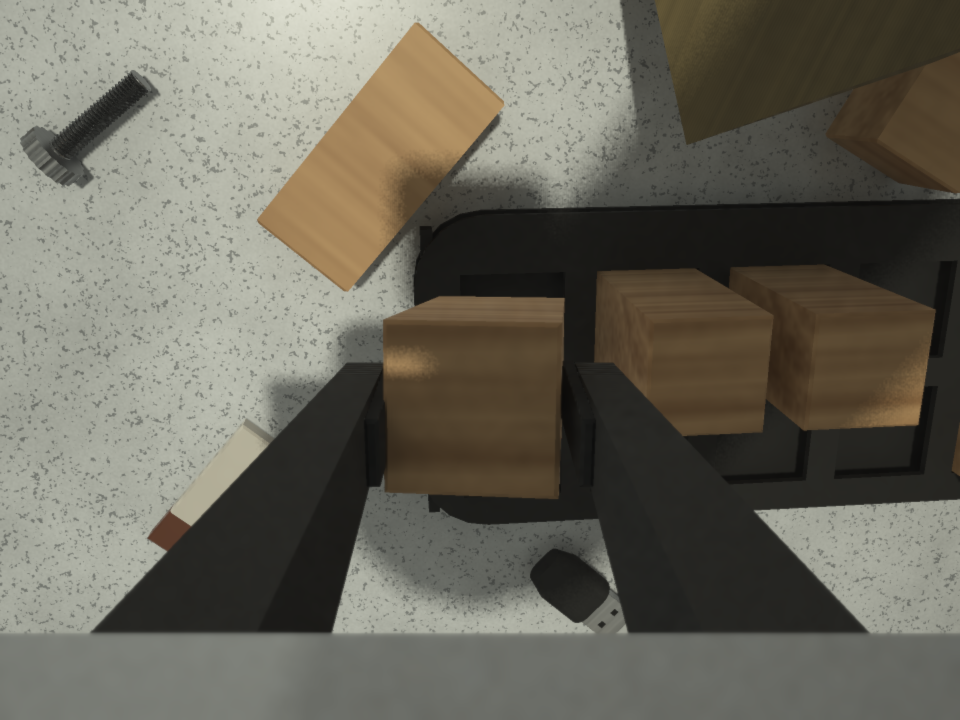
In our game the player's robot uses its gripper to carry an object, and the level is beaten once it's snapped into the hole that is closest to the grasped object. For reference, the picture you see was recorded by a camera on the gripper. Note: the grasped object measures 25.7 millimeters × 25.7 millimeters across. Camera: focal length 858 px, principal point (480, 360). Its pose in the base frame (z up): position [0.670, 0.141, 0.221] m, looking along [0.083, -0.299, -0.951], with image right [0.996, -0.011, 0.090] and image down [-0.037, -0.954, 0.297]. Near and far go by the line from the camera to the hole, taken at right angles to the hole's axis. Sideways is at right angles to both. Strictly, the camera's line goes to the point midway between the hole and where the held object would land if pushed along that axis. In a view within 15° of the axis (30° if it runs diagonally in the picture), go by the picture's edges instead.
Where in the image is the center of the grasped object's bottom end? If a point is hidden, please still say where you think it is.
(501, 358)

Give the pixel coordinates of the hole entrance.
(512, 324)

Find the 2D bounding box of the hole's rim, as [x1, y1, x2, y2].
[459, 272, 565, 376]

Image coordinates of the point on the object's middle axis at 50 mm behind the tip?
(475, 402)

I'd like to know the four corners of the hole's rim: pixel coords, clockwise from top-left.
(459, 275), (565, 272), (563, 372), (461, 376)

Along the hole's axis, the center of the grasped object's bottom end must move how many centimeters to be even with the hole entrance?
4.10 cm

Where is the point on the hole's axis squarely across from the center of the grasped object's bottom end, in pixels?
(537, 375)

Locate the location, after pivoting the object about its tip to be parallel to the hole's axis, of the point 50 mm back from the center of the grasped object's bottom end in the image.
(538, 455)

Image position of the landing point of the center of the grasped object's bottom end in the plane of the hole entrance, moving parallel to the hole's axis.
(482, 310)

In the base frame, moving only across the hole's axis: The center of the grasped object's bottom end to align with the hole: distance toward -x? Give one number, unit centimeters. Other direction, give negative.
-0.77

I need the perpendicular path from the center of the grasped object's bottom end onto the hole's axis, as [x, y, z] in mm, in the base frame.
[7.7, -4.0, 0.0]

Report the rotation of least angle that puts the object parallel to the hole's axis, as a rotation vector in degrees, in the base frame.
[10, 11, 0]

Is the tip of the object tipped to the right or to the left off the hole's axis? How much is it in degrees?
Right, 6 deg

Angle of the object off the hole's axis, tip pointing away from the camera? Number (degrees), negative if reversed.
+13

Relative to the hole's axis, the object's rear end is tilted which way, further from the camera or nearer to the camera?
Nearer

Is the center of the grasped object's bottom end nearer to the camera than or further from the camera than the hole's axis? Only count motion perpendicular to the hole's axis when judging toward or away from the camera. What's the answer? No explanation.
Nearer

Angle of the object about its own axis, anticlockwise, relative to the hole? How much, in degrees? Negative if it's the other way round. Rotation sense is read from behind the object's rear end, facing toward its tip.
-1

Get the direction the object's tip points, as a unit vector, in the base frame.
[0.19, -0.17, -0.97]
